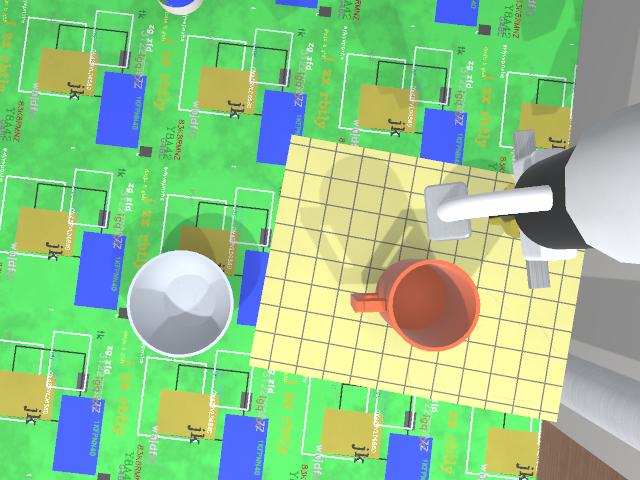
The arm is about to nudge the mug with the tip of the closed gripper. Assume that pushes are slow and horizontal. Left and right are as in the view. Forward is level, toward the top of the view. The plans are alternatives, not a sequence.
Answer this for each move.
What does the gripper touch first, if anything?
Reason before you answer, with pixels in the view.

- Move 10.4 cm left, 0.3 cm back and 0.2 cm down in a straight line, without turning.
Path of the gripper's tip: (502, 215) to (377, 218)
Height above the table: 10.8 cm to 10.6 cm
Nothing is in the way.
Answer: Nothing

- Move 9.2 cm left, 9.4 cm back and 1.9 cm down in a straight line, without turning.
Path of the gripper's tip: (502, 215) to (389, 324)
Height above the table: 10.8 cm to 8.9 cm
After 11.4 cm, a finger hits the mug at (394, 318).
Answer: The mug

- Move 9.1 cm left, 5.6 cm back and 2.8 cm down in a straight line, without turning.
Path of the gripper's tip: (502, 215) to (389, 280)
Height above the table: 10.8 cm to 8.0 cm
After 5.8 cm, a finger hits the mug at (430, 260).
Answer: The mug
